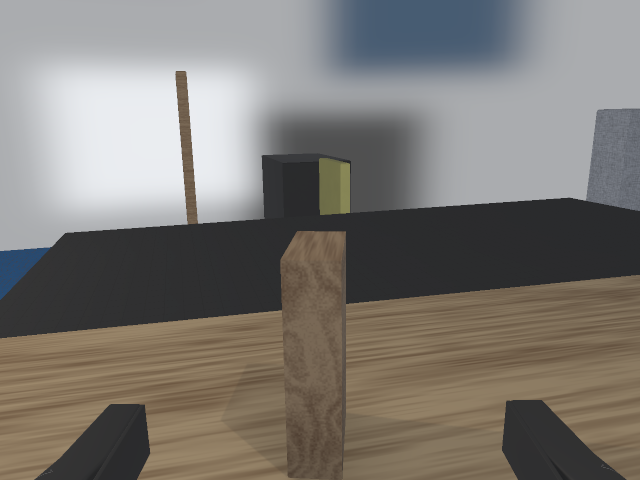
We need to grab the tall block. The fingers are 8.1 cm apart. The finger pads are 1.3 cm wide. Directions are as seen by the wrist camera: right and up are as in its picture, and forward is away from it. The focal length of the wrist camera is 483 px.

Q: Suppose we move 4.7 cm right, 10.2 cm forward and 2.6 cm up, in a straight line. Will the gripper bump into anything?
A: Yes

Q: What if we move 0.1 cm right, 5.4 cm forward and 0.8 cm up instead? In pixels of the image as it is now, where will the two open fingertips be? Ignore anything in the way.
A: (206, 344) and (444, 341)

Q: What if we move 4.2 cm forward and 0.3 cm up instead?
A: (195, 367) and (452, 365)
